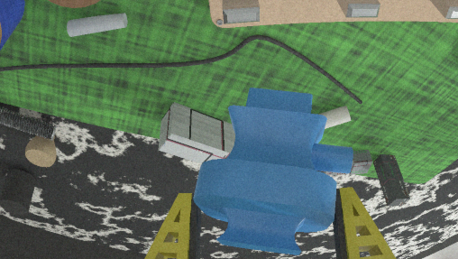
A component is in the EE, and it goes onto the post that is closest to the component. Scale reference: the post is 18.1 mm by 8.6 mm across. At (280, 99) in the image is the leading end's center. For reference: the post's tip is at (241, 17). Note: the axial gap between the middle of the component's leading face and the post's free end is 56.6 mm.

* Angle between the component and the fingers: 11°
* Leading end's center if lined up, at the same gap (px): (250, 101)
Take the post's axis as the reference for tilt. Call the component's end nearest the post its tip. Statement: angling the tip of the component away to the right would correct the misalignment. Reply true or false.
false
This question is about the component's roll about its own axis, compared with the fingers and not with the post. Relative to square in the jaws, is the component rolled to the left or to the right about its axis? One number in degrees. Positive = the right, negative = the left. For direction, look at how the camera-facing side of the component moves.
-1
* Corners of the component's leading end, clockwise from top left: (249, 86), (312, 93), (309, 112), (251, 105)
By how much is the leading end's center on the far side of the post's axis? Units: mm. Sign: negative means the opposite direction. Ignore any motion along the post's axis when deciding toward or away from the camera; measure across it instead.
+1.6
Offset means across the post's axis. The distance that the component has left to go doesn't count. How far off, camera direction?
1.6 mm too far from the camera.
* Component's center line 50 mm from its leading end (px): (260, 236)
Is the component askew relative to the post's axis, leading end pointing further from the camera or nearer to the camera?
Nearer
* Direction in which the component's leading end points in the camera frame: [0.14, -0.87, 0.48]
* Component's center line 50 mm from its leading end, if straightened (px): (304, 227)
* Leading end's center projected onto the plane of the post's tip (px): (264, 17)
